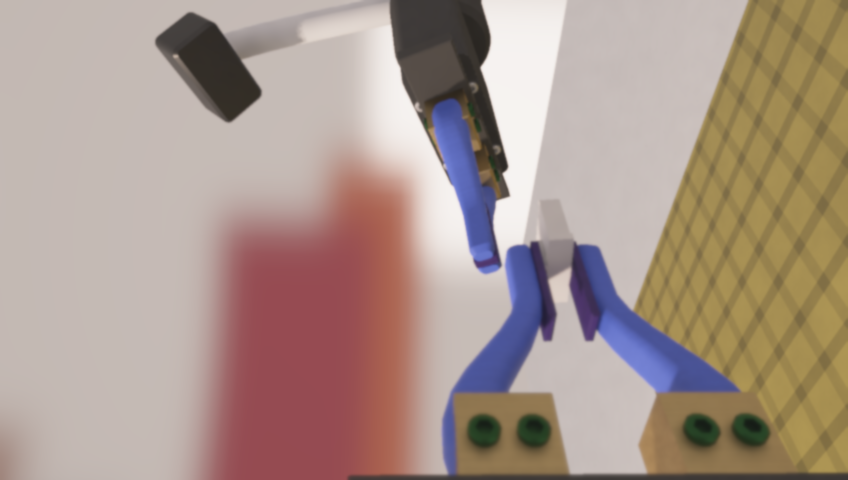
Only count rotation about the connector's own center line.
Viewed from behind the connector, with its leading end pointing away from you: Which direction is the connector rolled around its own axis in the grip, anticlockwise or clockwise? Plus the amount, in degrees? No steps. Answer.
5 degrees anticlockwise
